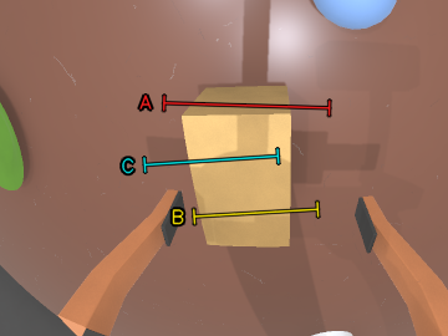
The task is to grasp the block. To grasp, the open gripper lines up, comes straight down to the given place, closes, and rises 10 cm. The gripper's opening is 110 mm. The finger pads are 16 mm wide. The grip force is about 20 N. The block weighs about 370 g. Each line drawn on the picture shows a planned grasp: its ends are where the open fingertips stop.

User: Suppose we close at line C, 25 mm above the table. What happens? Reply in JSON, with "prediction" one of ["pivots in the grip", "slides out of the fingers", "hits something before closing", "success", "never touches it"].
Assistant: {"prediction": "hits something before closing"}
